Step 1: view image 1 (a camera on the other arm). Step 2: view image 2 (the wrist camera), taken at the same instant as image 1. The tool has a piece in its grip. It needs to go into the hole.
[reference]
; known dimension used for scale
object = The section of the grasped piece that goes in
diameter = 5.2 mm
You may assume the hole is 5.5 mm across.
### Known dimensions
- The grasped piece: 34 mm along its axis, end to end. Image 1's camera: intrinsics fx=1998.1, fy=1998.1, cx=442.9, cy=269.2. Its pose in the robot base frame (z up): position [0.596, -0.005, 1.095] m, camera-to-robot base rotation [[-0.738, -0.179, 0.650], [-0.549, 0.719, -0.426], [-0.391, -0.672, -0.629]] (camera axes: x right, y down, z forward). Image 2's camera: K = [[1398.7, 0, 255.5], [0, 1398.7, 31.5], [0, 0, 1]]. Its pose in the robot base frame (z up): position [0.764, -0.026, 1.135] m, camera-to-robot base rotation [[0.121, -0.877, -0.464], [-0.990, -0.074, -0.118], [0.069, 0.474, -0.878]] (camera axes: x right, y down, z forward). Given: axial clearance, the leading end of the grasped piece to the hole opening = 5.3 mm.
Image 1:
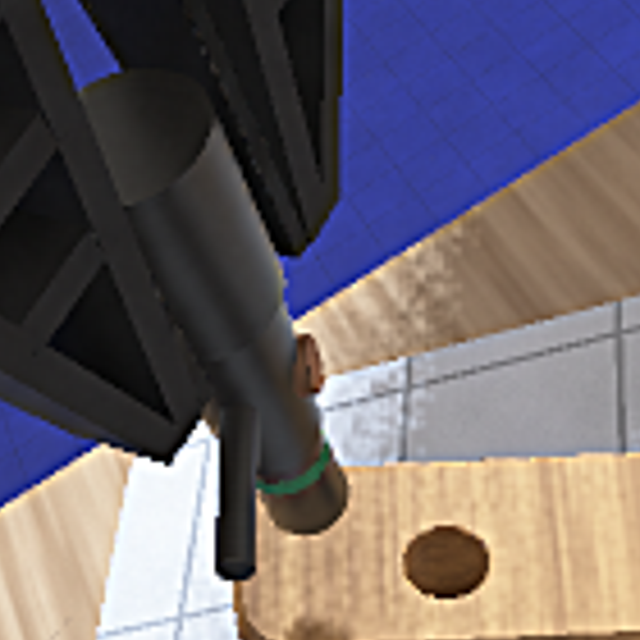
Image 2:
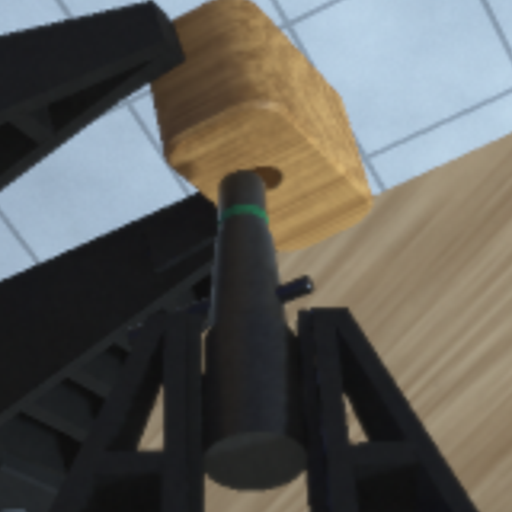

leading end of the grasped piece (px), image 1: (311, 503)
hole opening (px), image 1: (446, 562)
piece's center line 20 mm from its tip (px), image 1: (209, 307)
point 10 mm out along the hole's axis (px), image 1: (443, 464)
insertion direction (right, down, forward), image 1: [0.02, 0.69, 0.72]
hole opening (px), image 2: (258, 181)
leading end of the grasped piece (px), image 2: (241, 185)
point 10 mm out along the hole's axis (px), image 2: (277, 255)
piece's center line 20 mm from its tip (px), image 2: (249, 336)
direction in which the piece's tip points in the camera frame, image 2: [-0.04, -0.65, 0.76]
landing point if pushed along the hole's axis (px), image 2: (232, 145)
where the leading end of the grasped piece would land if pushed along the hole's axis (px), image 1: (316, 554)
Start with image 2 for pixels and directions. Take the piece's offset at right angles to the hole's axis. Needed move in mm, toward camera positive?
-8.1 mm
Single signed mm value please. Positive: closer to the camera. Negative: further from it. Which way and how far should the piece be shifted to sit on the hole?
-8.1
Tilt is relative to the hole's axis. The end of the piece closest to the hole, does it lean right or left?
It leans right.
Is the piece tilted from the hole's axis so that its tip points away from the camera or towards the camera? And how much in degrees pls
10° away
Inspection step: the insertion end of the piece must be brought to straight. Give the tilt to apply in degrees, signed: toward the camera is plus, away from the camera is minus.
10°
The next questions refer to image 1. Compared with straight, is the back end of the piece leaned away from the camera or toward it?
Toward the camera
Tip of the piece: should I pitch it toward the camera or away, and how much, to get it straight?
Toward, 3°
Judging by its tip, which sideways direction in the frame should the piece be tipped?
Left
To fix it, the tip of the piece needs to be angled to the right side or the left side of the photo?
It needs to be angled to the left side.
